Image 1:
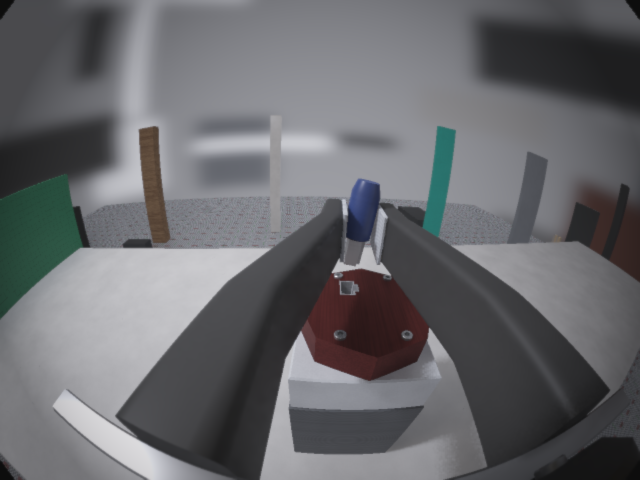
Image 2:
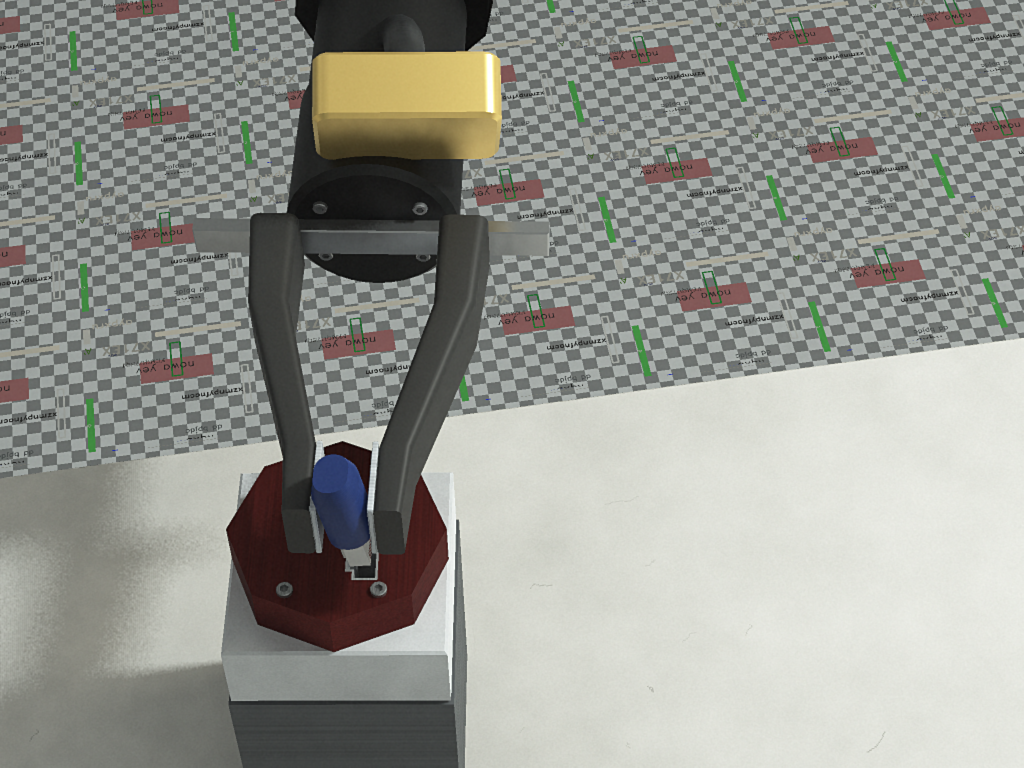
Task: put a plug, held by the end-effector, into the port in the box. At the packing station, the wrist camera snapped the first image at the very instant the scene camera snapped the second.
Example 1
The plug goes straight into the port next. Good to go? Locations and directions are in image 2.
No. Swing the plug's rear end 8.3 degrees right, pivoting on its bottom. Shift the plug 1 mm right and 5 mm farther from the camera. Then guide it straight in.
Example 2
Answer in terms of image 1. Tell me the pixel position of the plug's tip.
(349, 260)
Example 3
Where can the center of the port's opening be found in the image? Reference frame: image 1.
(347, 287)
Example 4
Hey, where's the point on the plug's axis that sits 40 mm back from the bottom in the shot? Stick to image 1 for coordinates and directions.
(366, 189)
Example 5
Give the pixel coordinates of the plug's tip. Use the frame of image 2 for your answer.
(361, 550)
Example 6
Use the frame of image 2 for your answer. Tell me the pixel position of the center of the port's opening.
(365, 562)
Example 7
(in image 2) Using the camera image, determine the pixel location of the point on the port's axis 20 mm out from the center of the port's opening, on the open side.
(360, 527)
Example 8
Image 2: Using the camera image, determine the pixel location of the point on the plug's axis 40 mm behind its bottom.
(333, 481)
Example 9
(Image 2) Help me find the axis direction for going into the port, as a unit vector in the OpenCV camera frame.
[0.02, 0.63, 0.78]
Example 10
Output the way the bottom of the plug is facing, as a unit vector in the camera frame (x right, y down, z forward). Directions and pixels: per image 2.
[0.15, 0.58, 0.80]
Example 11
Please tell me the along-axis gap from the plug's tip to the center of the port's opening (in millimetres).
14 mm
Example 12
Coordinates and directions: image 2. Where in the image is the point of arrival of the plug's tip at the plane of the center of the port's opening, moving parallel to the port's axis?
(364, 575)
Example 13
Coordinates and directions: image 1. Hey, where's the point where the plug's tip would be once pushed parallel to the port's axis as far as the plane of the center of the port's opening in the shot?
(346, 282)
